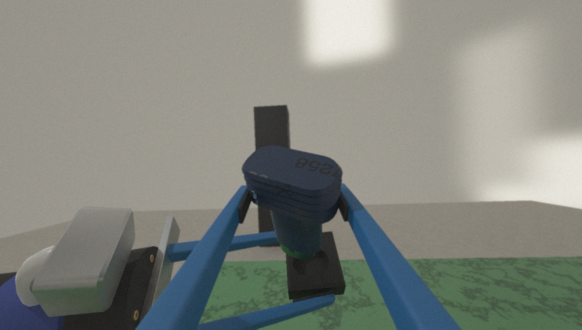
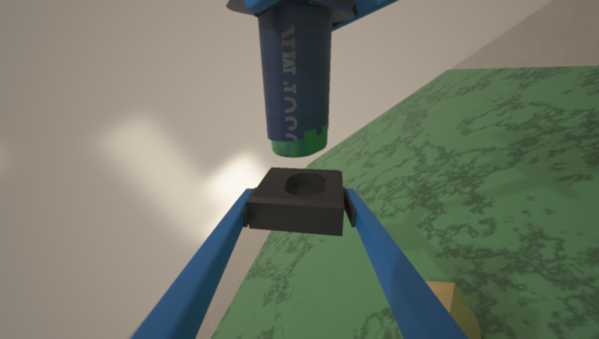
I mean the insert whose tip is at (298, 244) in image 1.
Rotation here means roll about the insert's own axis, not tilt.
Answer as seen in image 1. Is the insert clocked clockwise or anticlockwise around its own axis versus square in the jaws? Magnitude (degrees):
27° clockwise
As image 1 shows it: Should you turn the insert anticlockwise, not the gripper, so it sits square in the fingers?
Yes
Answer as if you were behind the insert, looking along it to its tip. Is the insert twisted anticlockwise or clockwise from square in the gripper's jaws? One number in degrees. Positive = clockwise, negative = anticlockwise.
27
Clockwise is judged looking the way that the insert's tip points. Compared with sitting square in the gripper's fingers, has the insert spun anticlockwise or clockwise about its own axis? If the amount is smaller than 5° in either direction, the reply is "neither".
Clockwise
